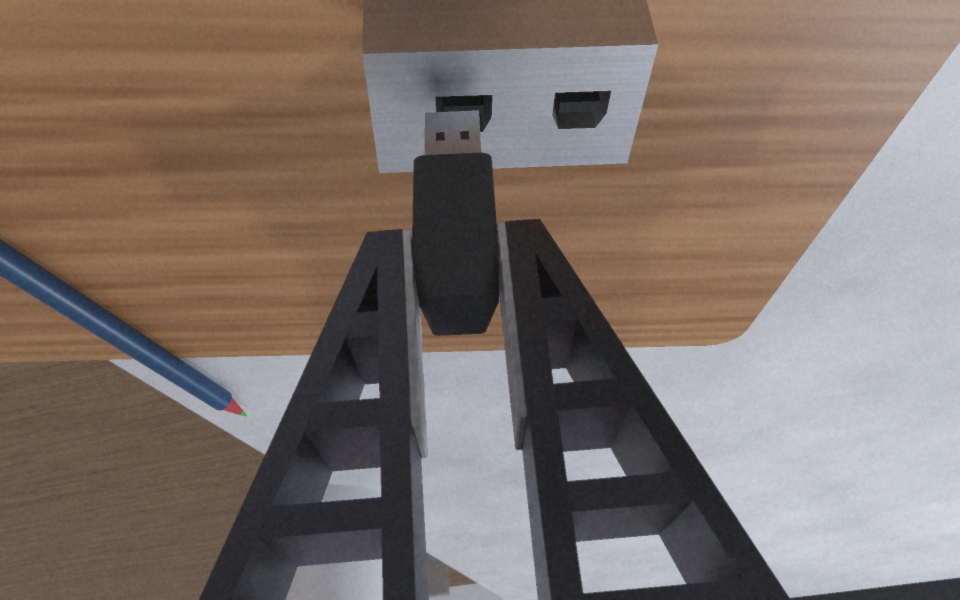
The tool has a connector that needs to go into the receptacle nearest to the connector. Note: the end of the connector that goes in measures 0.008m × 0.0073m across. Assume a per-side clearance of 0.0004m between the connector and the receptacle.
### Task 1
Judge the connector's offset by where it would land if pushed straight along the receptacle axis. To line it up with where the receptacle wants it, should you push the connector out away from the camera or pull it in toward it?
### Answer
Push out
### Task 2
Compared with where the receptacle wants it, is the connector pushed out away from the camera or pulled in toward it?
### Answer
Pulled in
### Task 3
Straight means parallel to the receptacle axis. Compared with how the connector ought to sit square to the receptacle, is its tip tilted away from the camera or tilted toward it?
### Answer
Away from the camera
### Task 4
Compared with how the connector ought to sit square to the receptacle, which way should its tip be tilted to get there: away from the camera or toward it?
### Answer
Toward it
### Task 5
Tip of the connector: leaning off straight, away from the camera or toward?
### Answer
Away
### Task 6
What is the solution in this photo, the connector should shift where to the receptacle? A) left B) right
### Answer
B
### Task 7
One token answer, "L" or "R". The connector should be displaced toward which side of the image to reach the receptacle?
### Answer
R
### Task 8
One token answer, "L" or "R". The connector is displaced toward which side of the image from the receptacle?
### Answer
L
